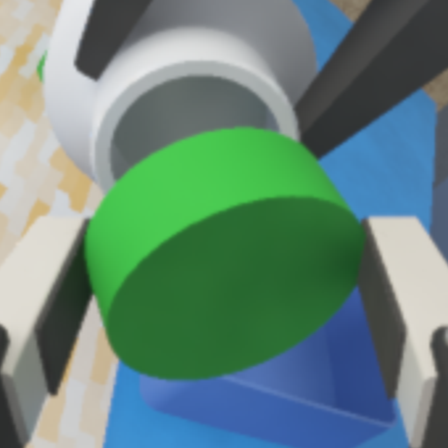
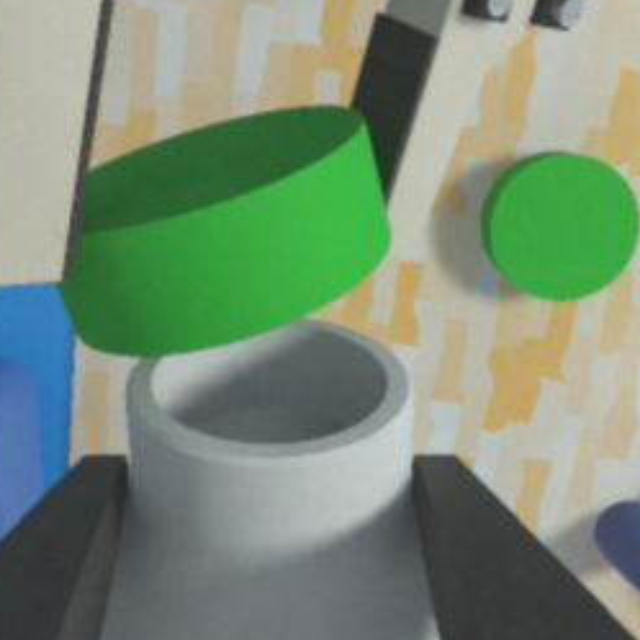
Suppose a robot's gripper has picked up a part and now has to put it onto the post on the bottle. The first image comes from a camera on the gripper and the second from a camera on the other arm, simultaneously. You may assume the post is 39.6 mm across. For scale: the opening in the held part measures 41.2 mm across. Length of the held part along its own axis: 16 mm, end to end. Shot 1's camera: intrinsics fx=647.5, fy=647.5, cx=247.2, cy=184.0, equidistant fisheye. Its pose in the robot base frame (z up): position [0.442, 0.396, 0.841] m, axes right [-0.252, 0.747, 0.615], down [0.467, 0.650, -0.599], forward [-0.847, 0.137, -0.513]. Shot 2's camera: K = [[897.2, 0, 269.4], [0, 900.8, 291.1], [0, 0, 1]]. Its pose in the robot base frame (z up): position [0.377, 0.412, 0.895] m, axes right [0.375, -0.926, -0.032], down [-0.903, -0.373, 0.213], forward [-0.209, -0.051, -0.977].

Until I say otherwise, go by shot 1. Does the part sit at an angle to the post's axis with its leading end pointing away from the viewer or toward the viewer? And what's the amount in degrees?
12.3° toward

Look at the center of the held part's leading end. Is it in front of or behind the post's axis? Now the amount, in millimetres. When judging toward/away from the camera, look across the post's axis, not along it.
8 mm behind
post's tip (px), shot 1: (196, 155)
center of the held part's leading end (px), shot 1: (209, 230)
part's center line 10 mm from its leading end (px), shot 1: (229, 272)
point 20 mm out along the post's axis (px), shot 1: (210, 217)
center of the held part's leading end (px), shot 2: (231, 274)
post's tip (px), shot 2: (269, 376)
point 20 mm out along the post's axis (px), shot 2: (269, 240)
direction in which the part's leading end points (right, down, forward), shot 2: [0.27, 0.89, 0.37]
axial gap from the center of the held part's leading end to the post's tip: 13 mm
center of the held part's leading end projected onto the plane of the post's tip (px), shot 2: (233, 354)
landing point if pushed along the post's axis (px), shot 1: (201, 192)

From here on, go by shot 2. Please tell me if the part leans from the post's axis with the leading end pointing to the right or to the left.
right

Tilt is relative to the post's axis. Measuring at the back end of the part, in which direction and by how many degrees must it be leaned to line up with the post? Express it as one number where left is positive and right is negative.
-15.7°
